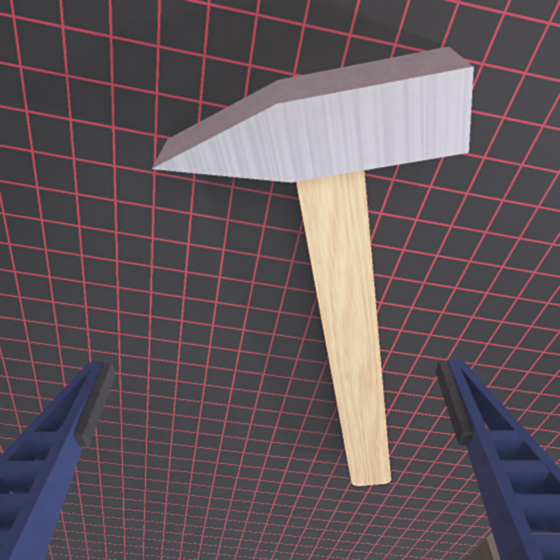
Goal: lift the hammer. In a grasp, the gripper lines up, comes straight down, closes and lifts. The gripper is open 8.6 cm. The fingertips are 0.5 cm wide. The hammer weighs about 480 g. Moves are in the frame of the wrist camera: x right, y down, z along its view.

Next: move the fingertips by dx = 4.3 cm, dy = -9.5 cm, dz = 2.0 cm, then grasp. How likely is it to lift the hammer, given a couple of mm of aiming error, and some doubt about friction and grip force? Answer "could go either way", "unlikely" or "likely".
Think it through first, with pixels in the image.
Open fingertips: (276, 52) and (555, 45)
Their height above the table: 1.1 cm
Way in: clear.
The fingers overlap it by 1.5 cm from their tips.
They only catch its edge, so the first finger pushes it aside.
Answer: unlikely
